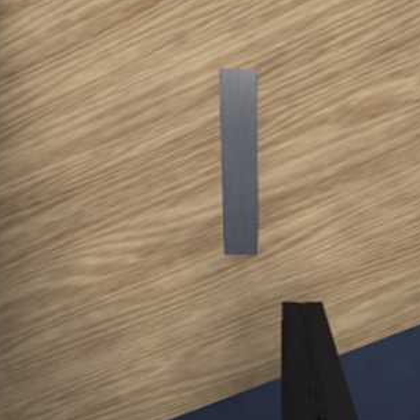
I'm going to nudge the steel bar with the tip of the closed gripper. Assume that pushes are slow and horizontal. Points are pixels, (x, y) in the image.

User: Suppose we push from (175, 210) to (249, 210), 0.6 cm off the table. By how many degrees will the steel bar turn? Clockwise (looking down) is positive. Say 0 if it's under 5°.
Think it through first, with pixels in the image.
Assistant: In the image, it goes mostly right.
The center of mass is at (240, 164).
The push's line passes below the center of mass.
Pushing right, below the center of mass, turns it counterclockwise.
Answer: -19
